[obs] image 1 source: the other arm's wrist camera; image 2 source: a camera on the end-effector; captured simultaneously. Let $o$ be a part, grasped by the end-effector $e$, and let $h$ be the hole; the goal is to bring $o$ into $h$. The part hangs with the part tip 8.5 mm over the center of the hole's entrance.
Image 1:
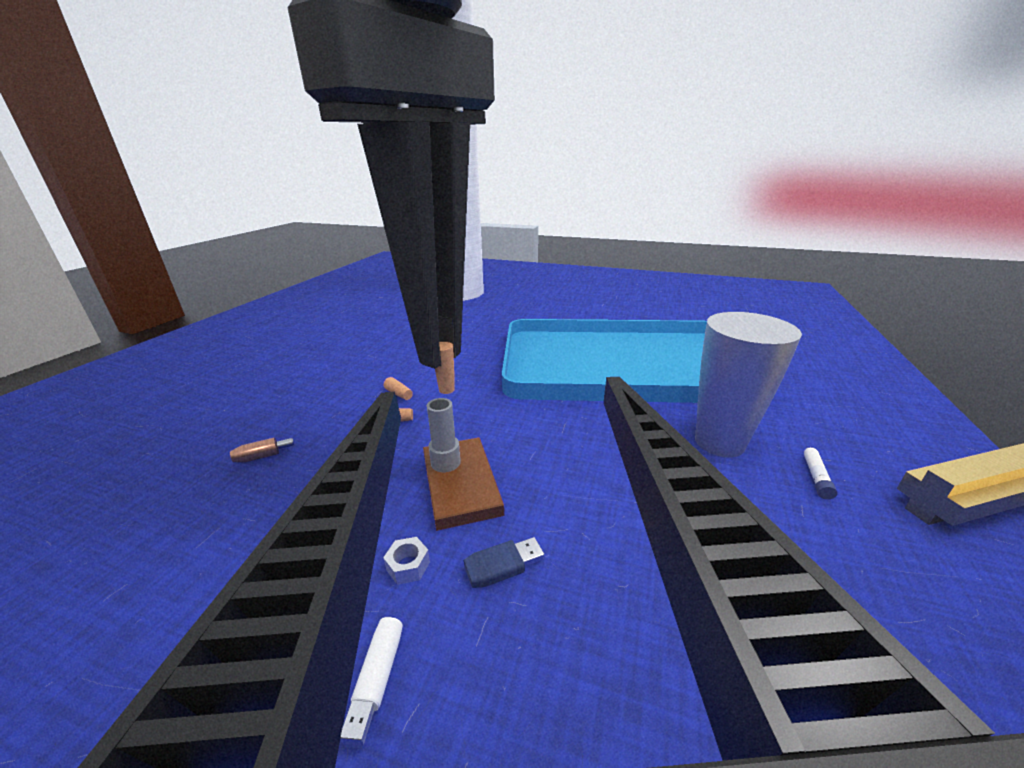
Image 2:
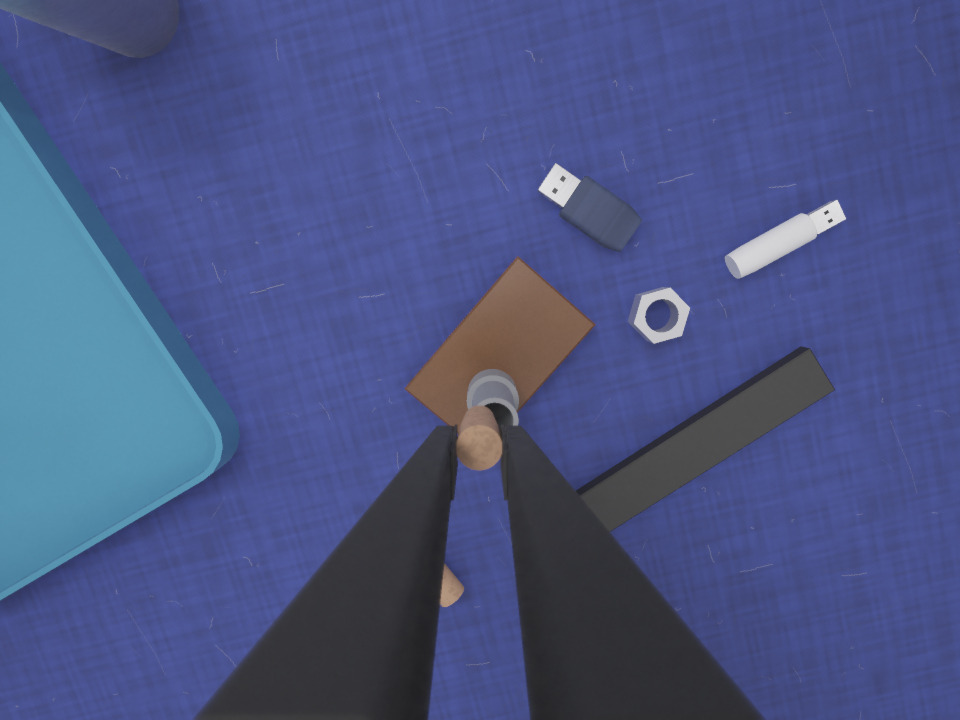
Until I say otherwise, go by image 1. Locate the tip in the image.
(446, 390)

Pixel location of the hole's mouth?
(439, 404)

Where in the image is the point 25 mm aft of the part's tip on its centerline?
(442, 352)

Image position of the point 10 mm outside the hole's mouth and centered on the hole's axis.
(437, 390)

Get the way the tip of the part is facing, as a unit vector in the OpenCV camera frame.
[0.01, 0.87, 0.50]

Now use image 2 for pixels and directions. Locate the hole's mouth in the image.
(494, 421)

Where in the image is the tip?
(479, 420)

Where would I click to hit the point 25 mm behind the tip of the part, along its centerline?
(479, 443)

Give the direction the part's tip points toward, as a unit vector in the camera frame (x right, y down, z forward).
[0.00, -0.14, 0.99]

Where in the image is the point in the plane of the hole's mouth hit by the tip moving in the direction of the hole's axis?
(479, 413)

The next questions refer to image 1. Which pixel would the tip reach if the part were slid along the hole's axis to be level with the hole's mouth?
(447, 402)

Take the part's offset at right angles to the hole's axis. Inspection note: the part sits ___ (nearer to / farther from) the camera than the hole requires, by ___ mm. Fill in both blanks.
Farther from, 2 mm

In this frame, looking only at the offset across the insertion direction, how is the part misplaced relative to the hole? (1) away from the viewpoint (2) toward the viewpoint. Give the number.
1

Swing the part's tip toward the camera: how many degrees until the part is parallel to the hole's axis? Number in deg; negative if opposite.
0

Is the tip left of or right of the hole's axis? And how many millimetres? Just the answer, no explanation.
right, 5 mm

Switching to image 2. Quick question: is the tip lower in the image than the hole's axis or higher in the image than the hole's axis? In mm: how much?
higher, 3 mm

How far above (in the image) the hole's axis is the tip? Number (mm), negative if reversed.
+3

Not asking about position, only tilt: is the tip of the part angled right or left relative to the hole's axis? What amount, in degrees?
0°

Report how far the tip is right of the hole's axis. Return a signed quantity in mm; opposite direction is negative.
-5

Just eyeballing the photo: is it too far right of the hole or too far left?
It's too far left.
